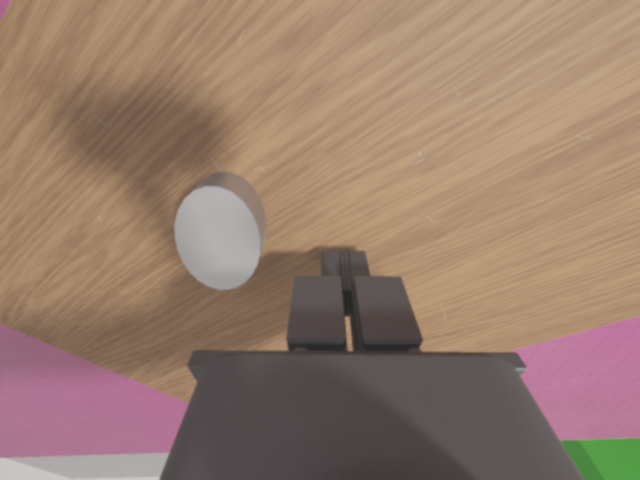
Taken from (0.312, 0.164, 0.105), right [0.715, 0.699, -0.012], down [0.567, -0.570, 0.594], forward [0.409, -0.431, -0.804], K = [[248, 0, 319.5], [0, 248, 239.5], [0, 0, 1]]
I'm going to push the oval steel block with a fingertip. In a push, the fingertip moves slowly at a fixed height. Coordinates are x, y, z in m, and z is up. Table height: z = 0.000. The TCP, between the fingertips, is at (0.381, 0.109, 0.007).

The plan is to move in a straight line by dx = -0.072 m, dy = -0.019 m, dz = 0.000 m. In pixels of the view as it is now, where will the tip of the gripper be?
(201, 201)

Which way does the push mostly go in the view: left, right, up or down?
left

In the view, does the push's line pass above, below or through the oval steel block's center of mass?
Above it

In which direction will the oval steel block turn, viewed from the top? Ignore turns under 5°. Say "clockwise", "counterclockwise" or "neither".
counterclockwise

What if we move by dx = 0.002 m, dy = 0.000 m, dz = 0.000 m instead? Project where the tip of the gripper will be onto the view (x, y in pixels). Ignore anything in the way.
(345, 266)

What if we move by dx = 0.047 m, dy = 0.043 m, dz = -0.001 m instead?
(461, 267)

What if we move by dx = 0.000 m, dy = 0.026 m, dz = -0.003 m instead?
(381, 232)

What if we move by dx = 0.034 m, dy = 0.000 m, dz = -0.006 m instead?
(379, 286)
